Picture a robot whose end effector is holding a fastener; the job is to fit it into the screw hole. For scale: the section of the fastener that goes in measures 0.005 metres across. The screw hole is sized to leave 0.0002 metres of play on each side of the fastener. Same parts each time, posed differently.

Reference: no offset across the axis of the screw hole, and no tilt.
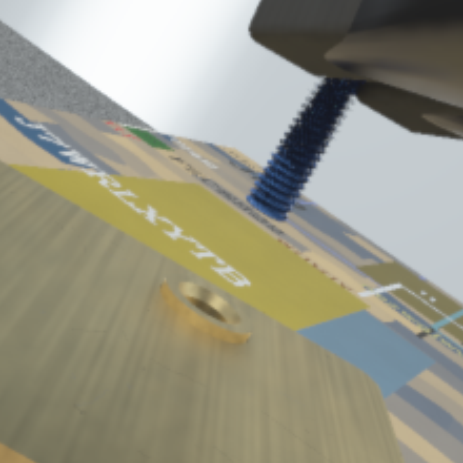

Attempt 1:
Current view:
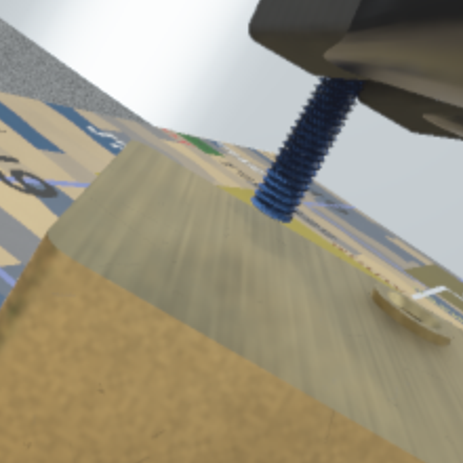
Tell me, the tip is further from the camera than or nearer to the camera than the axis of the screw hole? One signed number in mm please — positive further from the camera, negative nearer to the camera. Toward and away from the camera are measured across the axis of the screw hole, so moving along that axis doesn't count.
-13.3

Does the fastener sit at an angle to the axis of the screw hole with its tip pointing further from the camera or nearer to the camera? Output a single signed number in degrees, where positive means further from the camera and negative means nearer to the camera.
4
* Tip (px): (270, 211)
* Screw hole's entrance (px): (413, 310)
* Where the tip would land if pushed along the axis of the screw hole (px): (255, 236)
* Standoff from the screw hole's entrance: 3.0 mm

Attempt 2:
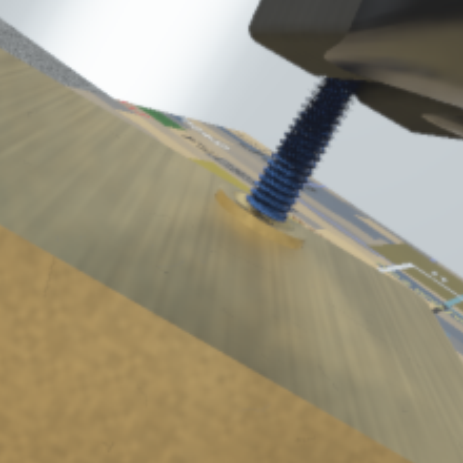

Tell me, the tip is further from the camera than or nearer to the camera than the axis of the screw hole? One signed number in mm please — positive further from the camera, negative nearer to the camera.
-0.1

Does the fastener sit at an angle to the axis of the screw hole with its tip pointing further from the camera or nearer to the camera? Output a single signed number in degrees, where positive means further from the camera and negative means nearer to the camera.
0
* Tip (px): (265, 210)
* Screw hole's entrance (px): (263, 211)
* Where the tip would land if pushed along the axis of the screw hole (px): (264, 211)
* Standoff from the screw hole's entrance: 0.2 mm

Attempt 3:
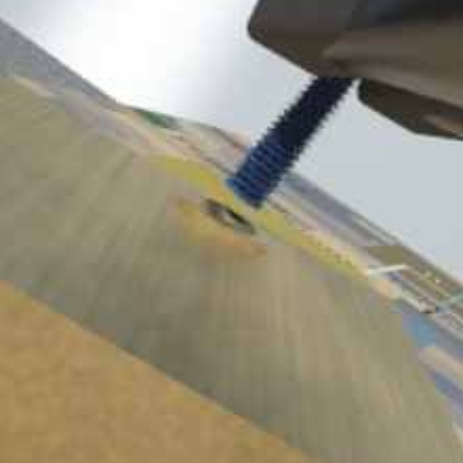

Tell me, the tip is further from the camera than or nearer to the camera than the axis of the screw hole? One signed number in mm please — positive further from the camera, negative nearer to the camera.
2.3

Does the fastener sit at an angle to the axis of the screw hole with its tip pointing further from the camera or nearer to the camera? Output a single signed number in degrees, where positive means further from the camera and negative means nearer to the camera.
-1
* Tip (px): (241, 195)
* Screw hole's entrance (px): (225, 215)
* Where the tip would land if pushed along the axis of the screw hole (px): (231, 212)
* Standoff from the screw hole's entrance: 2.0 mm

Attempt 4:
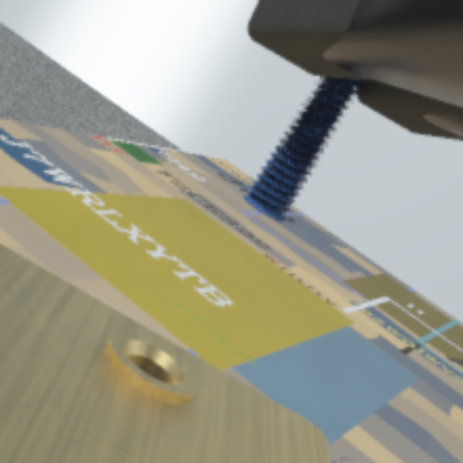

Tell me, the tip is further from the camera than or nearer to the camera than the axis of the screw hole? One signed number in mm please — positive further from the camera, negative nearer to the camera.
-2.3

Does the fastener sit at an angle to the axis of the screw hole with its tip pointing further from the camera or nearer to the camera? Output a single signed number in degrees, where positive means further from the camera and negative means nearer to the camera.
-2
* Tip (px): (262, 209)
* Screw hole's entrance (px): (155, 362)
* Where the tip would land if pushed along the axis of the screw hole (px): (163, 377)
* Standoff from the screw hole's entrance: 19.4 mm

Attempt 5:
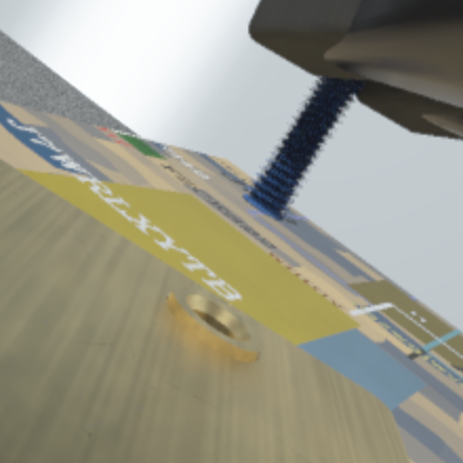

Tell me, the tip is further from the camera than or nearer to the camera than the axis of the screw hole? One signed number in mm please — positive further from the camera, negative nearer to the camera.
3.4

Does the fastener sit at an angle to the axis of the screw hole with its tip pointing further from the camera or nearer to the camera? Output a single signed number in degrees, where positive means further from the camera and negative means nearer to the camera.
-4
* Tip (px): (261, 209)
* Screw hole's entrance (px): (218, 317)
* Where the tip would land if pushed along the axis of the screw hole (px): (205, 296)
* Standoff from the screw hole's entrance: 10.2 mm

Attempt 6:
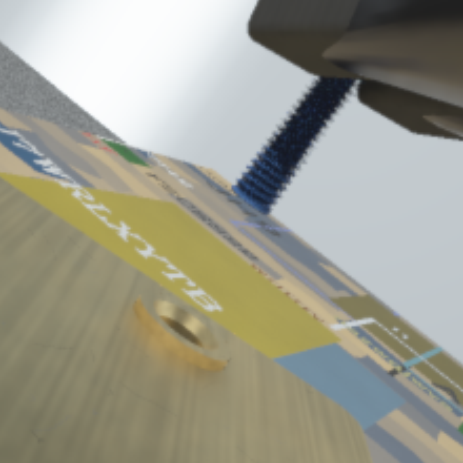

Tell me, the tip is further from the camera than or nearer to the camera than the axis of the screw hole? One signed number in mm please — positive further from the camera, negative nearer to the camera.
5.8

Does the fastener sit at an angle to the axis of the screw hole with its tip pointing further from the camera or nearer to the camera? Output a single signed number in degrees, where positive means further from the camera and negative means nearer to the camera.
-1
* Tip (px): (249, 201)
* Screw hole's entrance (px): (186, 324)
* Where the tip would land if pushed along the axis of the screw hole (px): (181, 300)
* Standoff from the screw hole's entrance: 11.8 mm

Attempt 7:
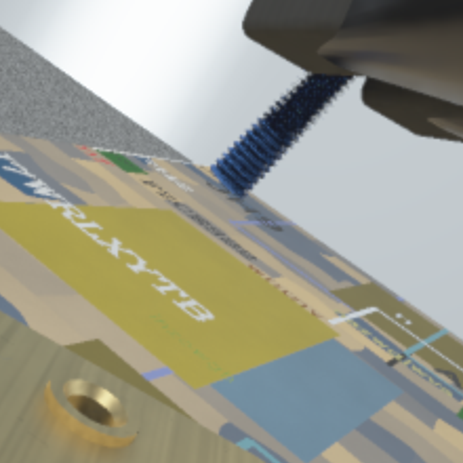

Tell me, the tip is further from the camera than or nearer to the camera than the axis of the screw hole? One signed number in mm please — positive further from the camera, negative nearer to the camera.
0.1

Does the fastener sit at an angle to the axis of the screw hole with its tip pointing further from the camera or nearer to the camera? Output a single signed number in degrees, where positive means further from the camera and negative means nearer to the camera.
0
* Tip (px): (226, 183)
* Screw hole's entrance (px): (95, 402)
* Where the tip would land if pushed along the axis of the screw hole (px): (95, 401)
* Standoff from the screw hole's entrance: 25.4 mm
